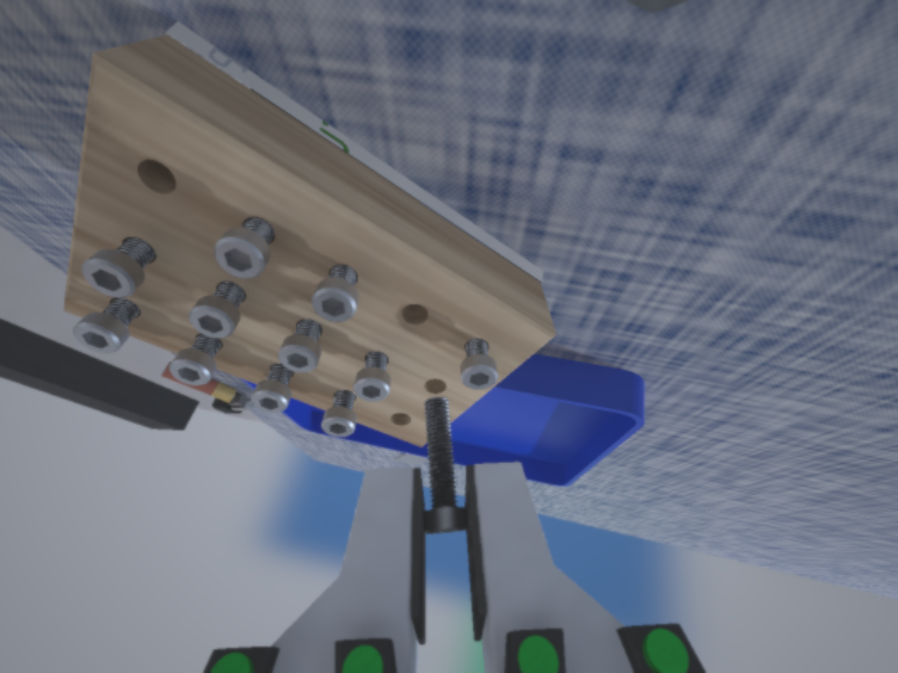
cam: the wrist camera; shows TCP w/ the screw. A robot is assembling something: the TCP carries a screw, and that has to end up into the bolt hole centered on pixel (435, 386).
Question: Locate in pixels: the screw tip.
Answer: (436, 400)
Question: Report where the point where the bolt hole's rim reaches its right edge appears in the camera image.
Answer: (446, 386)
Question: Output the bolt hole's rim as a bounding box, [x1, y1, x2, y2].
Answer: [424, 378, 446, 393]
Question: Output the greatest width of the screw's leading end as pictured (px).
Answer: 24 px
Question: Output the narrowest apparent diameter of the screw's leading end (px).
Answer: 8 px
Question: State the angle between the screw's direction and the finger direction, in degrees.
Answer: 19.7°
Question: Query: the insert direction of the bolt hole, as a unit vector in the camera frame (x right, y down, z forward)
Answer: [-0.01, -0.67, 0.74]
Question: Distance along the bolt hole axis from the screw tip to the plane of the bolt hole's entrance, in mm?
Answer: 15.1 mm
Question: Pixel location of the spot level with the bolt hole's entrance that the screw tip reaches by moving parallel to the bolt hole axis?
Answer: (437, 347)
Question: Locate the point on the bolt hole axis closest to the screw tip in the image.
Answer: (434, 438)
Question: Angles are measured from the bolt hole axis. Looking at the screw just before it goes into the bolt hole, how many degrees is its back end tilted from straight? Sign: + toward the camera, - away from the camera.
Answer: -20.4°
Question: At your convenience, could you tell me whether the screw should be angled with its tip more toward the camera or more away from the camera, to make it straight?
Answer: Away
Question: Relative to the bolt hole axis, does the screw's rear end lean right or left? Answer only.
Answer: Right
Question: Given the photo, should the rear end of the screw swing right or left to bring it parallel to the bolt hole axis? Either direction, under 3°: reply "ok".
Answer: Left
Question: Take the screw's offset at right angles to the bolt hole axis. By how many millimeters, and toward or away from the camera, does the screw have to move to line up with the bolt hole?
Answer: 13.2 mm away from the camera.
